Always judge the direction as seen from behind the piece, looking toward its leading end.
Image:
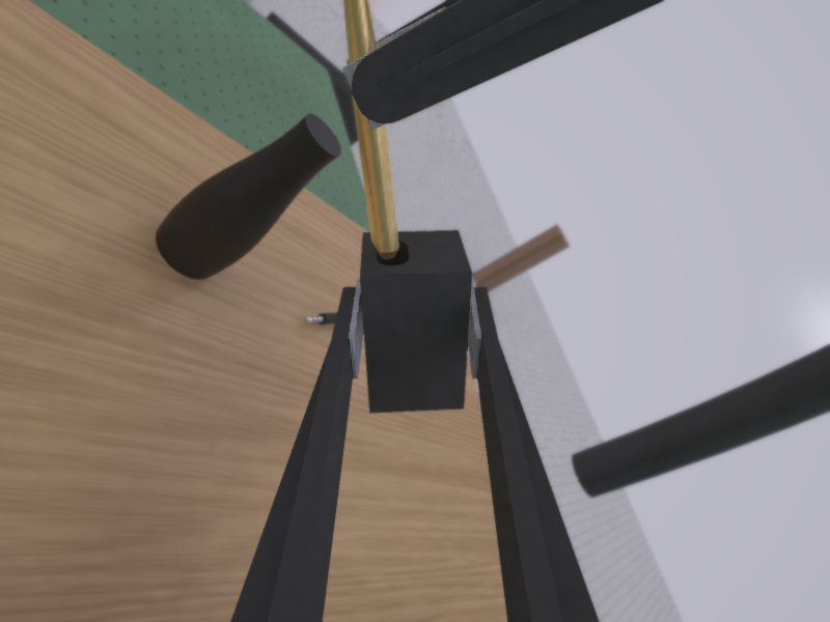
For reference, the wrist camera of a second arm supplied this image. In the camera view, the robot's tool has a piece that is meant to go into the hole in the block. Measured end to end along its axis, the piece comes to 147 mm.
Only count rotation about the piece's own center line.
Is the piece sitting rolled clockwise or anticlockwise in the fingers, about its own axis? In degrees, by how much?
13° anticlockwise
